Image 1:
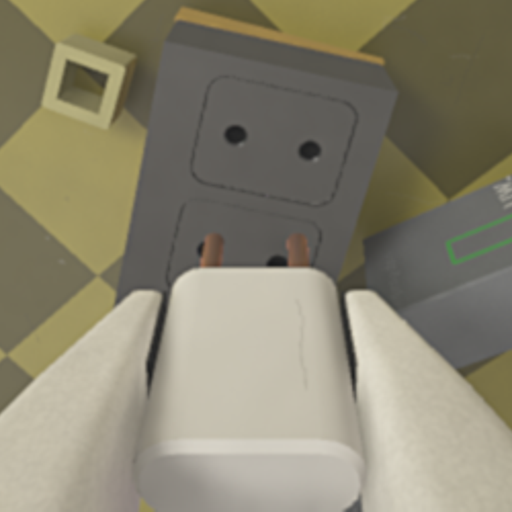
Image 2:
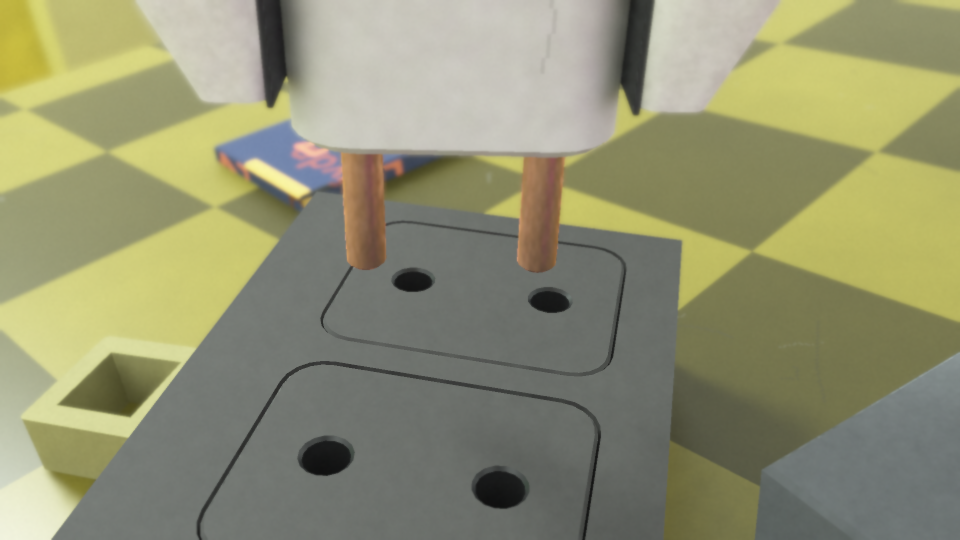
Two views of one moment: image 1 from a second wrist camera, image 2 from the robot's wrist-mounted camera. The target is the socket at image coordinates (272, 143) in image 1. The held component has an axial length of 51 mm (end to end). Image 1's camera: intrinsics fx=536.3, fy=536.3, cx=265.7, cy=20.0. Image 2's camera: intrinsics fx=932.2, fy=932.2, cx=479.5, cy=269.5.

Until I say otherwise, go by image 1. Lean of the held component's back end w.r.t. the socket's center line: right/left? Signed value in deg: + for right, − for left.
0

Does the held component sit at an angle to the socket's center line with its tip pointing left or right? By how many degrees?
0°

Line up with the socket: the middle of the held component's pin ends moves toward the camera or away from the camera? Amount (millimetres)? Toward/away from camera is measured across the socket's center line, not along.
16.4 mm toward

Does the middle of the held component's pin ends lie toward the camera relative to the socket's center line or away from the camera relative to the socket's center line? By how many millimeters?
16.4 mm away

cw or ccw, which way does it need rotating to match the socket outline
cw

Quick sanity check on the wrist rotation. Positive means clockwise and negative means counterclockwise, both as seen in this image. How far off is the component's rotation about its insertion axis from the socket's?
-13°

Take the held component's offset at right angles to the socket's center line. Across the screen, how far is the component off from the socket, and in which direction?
3.9 mm to the left

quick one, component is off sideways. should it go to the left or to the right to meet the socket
to the right
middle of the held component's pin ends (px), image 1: (256, 239)
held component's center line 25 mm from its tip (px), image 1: (253, 329)
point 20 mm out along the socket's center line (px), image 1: (274, 189)
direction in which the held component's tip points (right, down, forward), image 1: [0.00, -0.27, 0.96]
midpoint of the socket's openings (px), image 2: (480, 289)
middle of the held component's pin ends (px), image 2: (451, 263)
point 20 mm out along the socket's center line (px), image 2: (485, 156)
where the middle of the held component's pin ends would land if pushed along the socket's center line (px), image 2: (450, 366)
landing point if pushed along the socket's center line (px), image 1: (257, 201)

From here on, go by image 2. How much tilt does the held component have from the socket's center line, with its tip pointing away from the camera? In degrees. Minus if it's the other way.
0
